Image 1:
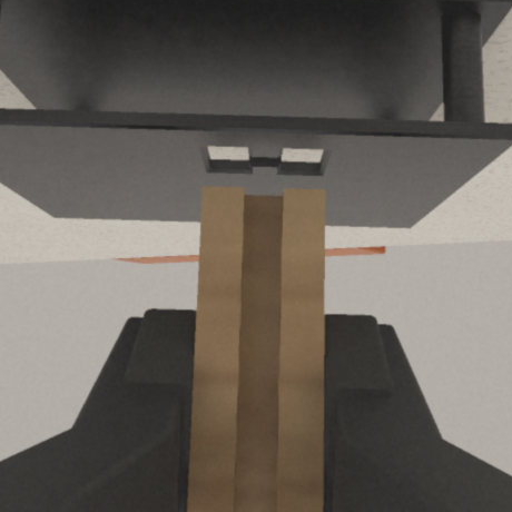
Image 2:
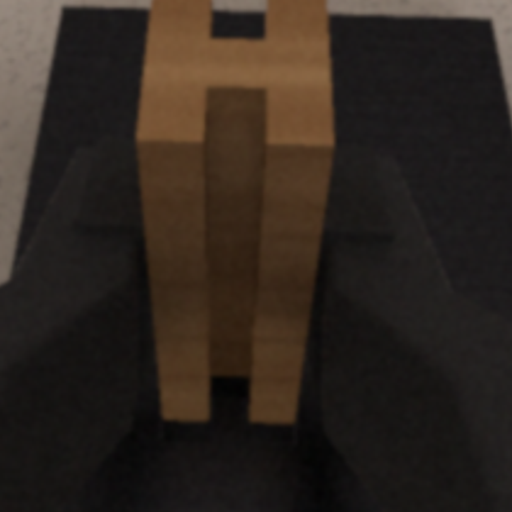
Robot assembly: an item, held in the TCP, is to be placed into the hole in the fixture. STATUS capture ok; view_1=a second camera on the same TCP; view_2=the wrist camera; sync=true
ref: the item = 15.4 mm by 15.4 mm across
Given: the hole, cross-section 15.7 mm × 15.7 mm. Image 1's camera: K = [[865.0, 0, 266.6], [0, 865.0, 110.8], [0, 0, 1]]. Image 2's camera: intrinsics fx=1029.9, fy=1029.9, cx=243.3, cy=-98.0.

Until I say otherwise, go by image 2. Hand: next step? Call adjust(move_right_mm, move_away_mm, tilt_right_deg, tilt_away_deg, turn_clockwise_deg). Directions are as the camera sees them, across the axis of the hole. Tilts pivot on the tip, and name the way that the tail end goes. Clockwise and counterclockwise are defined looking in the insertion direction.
adjust(-0.1, 0.0, 0, 0, 0)
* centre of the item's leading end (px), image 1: (263, 198)
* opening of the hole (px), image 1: (265, 162)
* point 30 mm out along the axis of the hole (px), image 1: (258, 396)
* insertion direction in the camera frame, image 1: [0.03, -0.96, 0.27]
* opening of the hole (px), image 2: (229, 371)
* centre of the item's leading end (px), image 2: (230, 355)
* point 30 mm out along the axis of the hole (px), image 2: (232, 256)
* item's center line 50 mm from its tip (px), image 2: (236, 123)
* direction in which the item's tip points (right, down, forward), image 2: [-0.02, 0.72, 0.70]
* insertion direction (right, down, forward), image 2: [-0.02, 0.72, 0.69]
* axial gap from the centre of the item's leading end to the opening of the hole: 5.0 mm
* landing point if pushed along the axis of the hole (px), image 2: (230, 371)
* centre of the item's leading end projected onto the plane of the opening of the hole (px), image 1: (264, 162)
